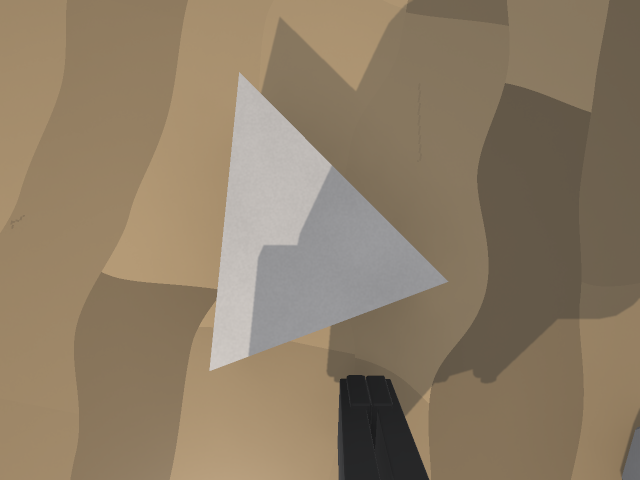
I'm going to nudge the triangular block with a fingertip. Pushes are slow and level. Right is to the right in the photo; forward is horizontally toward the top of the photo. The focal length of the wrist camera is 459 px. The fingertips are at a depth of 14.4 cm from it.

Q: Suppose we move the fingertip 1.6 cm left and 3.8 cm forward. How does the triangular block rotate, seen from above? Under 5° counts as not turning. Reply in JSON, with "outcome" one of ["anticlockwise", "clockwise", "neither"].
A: {"outcome": "neither"}

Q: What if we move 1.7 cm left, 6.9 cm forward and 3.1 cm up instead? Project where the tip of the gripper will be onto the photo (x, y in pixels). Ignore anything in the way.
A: [310, 169]
